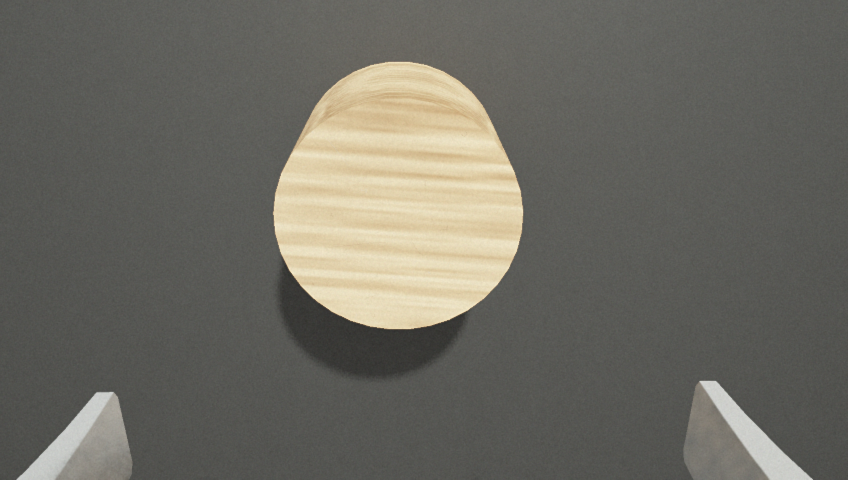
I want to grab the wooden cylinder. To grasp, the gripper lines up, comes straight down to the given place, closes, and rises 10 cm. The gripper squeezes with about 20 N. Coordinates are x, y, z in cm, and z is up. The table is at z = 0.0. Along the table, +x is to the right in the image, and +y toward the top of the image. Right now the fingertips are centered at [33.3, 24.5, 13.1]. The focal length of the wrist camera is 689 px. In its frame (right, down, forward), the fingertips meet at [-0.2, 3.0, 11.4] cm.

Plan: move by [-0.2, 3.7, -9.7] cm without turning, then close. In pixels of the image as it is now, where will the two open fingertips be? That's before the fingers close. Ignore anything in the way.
[225, 83] and [567, 80]

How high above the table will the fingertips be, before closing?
3.4 cm

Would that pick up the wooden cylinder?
No.
